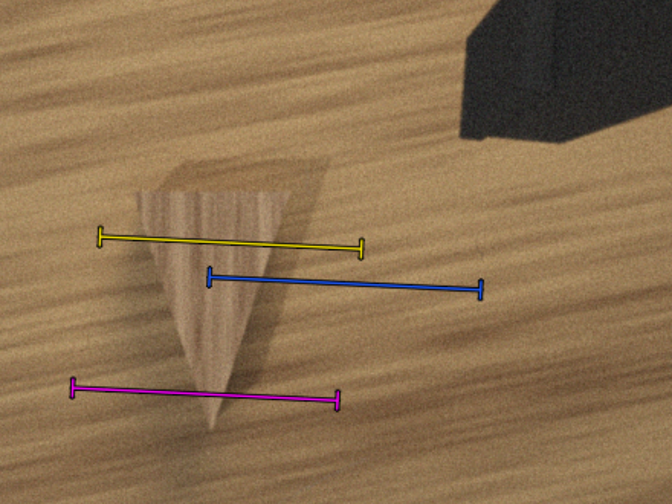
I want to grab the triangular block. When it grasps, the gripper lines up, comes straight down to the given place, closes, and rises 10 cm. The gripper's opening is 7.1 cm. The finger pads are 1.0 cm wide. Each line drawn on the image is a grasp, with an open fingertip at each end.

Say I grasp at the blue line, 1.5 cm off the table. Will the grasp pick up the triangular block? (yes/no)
no
